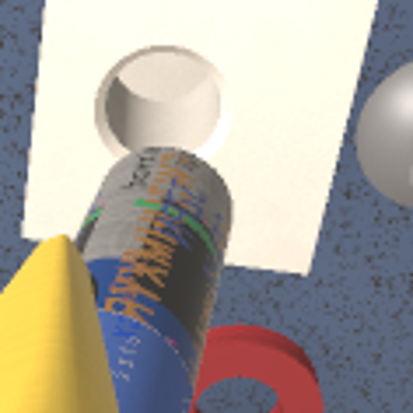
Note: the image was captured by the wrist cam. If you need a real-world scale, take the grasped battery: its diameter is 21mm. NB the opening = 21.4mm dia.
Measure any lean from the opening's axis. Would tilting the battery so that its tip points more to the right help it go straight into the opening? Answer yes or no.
no

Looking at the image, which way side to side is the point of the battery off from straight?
Right
